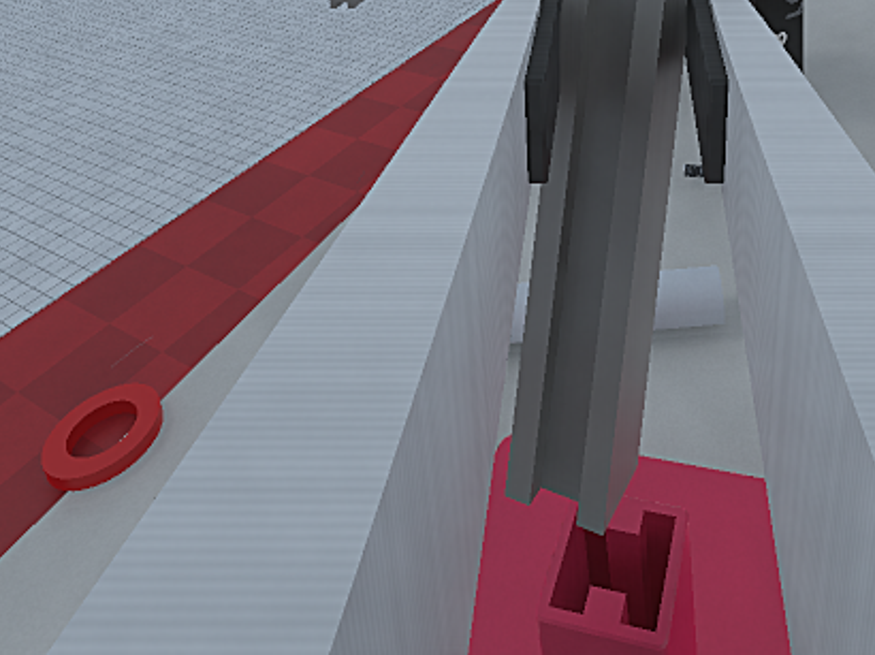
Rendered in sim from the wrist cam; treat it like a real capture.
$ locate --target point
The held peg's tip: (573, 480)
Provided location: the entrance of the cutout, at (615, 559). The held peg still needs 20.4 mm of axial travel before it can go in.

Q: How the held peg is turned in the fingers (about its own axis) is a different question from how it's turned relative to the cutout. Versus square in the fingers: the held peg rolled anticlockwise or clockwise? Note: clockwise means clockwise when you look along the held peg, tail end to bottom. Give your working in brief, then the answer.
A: Across its bottom, its midline runs from (527, 462) to (621, 498)
Square in the fingers, that would run from (522, 474) to (624, 486)
So it's rolled about 20° clockwise
So: Clockwise
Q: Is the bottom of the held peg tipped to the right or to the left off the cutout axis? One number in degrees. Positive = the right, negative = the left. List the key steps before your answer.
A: Bottom at (573, 480)
50 mm back along its center line: (612, 141)
If it were straight, that would be at (540, 191)
The difference has a component of 79.9 px to the right
At about 7.25 px/mm, that's 79.9 / 7.25 = 11.0 mm
Its tail end leans asin(11.0 / 50) = 13° that way, so its bottom points to the left
So: -13
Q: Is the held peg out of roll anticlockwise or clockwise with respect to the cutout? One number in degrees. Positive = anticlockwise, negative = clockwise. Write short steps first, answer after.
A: Across its bottom, its midline runs from (527, 462) to (621, 498)
Matched to the cutout, that would run from (525, 466) to (622, 495)
So it's rolled about 6° clockwise
So: -6
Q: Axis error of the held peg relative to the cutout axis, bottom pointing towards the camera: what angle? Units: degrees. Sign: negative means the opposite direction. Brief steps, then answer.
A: If it were straight, the held peg would be seen about 38° from end-on
It's seen about 54° from end-on
Its tail end leans 54 - 38 = 16° further from the camera, so its bottom points nearer to the camera
So: 16
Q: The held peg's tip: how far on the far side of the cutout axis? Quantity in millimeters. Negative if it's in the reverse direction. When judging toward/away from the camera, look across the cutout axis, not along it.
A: -1.9
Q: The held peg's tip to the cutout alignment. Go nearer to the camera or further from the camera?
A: Further
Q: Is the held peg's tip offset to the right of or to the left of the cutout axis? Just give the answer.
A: Left
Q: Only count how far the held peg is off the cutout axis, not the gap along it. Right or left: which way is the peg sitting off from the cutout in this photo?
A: left
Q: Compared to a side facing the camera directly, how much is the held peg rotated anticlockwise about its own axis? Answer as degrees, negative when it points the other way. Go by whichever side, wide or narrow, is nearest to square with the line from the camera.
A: -18
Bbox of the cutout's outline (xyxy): [551, 499, 675, 629]
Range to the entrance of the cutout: 16.5 cm
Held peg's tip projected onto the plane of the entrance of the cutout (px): (584, 579)
